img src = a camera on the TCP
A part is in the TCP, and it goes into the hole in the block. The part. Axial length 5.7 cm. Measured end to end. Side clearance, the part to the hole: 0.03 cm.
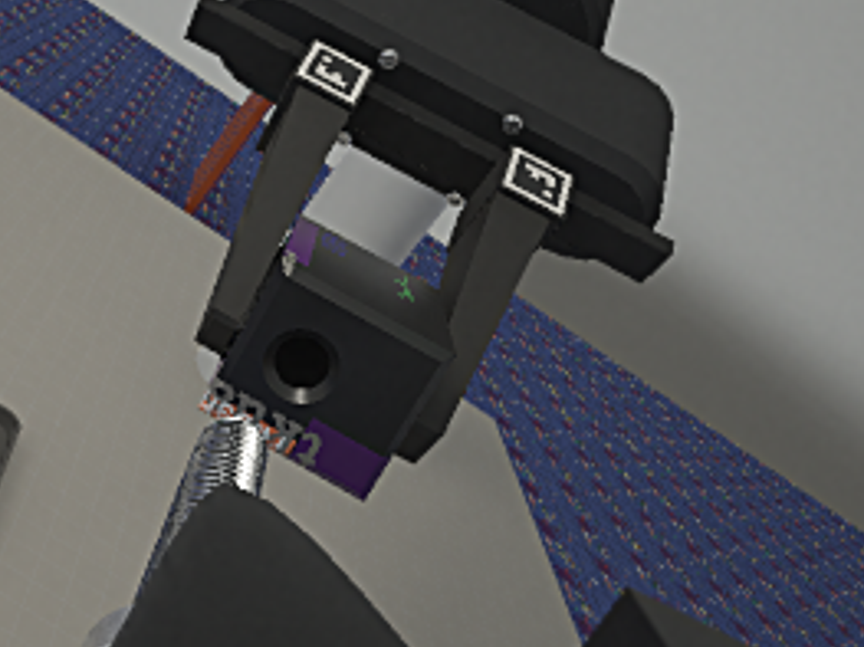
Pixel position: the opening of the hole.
[301, 366]

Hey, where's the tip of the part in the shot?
[232, 449]

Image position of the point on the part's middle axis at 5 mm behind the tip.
[228, 464]

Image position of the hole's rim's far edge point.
[294, 392]

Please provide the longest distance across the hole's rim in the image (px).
57 px

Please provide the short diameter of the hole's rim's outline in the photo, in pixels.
53 px

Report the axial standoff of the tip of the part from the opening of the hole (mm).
54 mm

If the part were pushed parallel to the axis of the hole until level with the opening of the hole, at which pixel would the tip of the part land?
[270, 335]

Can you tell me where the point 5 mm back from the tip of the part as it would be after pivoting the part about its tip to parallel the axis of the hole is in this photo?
[227, 464]

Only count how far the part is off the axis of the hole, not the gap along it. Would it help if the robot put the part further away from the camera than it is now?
Yes

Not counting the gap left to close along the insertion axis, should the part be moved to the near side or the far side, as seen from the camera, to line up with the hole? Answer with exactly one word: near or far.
far

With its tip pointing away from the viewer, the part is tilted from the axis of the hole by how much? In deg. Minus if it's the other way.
0

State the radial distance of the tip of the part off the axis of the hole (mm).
8 mm

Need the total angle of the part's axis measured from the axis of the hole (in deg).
1 degree
